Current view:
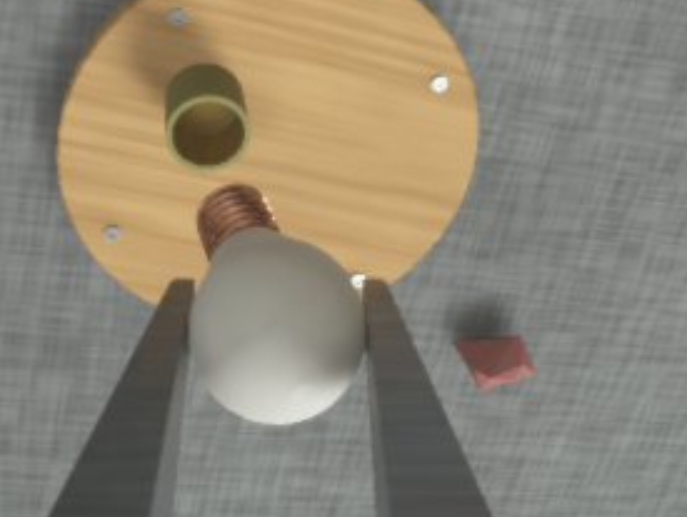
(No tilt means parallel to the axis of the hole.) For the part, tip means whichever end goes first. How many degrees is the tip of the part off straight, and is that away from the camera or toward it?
4.6°, toward the camera

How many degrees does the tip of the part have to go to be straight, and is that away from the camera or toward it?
4.6°, away from the camera

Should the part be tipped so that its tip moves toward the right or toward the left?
Its tip should move toward the right.

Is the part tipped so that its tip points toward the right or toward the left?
Its tip points toward the left.

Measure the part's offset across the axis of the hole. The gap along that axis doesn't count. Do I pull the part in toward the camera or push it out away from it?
Pull it in toward the camera, 3.2 mm.

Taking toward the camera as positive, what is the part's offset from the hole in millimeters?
-3.2 mm

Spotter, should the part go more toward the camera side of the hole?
Yes

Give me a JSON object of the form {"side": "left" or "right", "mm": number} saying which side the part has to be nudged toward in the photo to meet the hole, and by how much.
{"side": "left", "mm": 2.3}

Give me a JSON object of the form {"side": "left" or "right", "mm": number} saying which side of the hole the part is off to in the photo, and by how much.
{"side": "right", "mm": 2.3}

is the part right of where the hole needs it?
yes
